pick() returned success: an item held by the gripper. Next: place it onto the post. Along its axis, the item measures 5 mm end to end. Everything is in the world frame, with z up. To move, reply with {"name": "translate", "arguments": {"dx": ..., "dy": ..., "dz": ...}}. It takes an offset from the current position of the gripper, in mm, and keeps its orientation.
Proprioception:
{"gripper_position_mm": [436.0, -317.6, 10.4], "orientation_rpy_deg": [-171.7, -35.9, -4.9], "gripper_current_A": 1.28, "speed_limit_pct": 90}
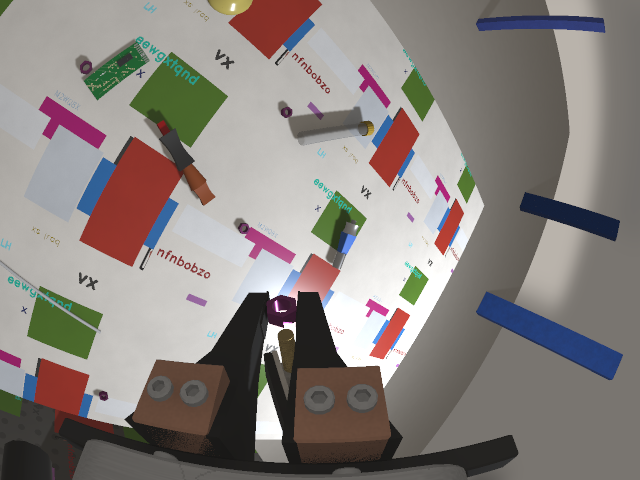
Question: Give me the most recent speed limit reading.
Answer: 90%
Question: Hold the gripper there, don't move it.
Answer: {"name": "translate", "arguments": {"dx": 0.0, "dy": 0.0, "dz": 0.0}}
